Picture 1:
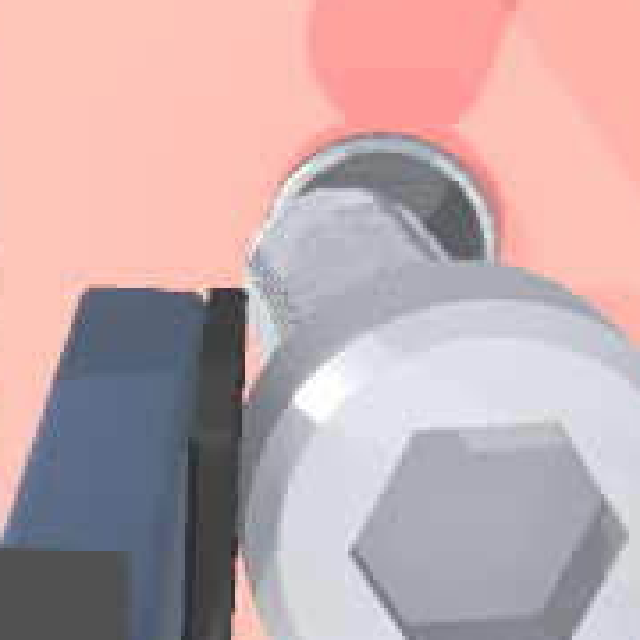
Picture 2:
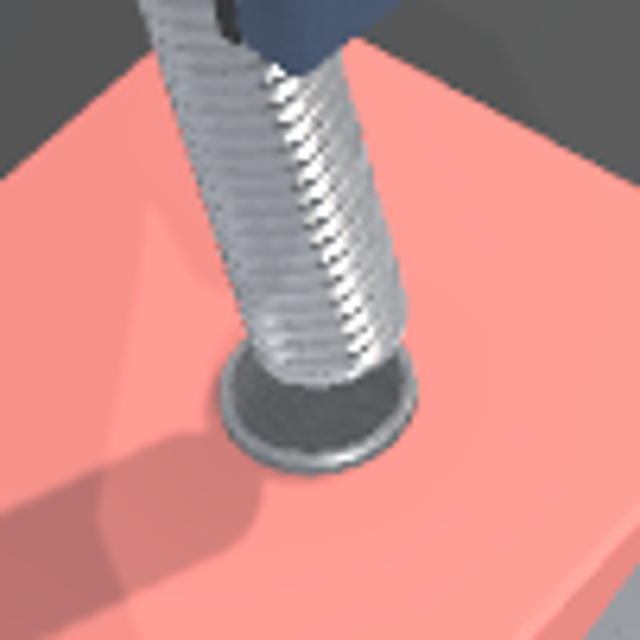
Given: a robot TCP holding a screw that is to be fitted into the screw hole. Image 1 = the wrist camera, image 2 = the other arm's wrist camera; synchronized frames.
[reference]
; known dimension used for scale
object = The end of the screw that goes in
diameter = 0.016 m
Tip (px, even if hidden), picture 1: (340, 283)
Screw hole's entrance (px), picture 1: (380, 254)
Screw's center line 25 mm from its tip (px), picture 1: (379, 351)
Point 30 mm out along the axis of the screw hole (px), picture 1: (394, 354)
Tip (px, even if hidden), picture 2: (329, 326)
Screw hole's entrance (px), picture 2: (316, 383)
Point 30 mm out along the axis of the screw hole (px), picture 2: (287, 174)
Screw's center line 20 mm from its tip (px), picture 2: (287, 182)
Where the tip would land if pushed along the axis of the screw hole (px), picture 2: (339, 403)
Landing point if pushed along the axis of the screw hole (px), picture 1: (338, 248)
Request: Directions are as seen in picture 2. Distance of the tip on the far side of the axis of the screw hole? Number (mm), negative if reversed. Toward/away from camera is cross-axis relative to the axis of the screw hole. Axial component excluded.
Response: -3.0
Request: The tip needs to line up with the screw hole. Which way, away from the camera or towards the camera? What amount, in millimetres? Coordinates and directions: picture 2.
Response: 3.0 mm away
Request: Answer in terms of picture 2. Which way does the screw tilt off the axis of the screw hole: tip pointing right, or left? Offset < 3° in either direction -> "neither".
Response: Right
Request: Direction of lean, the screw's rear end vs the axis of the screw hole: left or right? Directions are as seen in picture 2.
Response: Left
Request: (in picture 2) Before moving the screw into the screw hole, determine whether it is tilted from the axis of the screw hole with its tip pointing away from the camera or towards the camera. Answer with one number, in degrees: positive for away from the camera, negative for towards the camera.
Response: -1
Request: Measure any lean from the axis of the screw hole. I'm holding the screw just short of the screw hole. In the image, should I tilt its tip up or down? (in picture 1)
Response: Up
